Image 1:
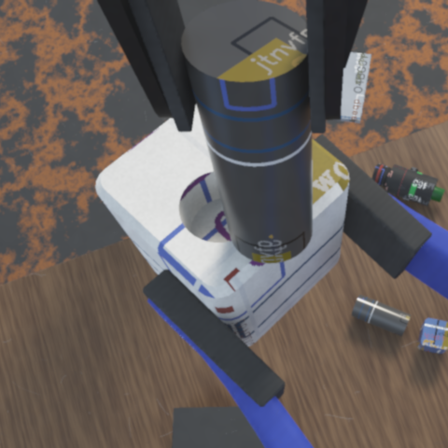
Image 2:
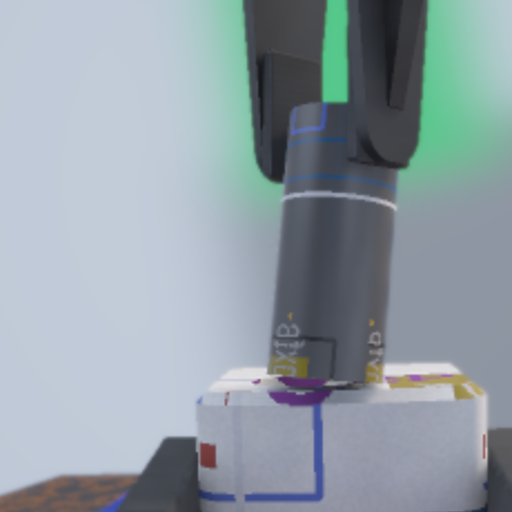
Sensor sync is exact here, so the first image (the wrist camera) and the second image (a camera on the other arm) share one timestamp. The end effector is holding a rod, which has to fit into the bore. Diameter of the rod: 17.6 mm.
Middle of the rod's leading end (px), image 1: [271, 228]
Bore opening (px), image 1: [220, 205]
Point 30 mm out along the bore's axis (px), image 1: [185, 101]
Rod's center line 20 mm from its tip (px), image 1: [262, 156]
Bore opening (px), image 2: [306, 380]
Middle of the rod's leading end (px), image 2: [324, 379]
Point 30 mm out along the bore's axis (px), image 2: [301, 197]
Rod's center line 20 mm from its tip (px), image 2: [335, 248]
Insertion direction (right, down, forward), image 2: [0.03, 0.99, -0.10]
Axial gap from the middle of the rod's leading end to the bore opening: 1.5 mm
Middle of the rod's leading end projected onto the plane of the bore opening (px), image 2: [325, 389]
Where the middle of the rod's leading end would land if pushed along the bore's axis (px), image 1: [271, 232]

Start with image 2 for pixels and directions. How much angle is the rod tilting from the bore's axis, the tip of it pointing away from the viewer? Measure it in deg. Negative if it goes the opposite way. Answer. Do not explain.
-6.3

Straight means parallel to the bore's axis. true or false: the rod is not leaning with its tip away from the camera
true

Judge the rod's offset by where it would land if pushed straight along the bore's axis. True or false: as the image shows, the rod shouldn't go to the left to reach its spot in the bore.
False

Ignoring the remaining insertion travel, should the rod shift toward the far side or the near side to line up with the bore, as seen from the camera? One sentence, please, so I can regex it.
It should shift toward the far side.

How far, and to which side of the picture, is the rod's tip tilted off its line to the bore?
6.3° to the left

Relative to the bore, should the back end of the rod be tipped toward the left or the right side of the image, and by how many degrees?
Toward the left side, 6.3 degrees

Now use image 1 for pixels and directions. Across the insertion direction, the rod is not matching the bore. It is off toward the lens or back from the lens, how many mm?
Toward the lens, 9.0 mm.
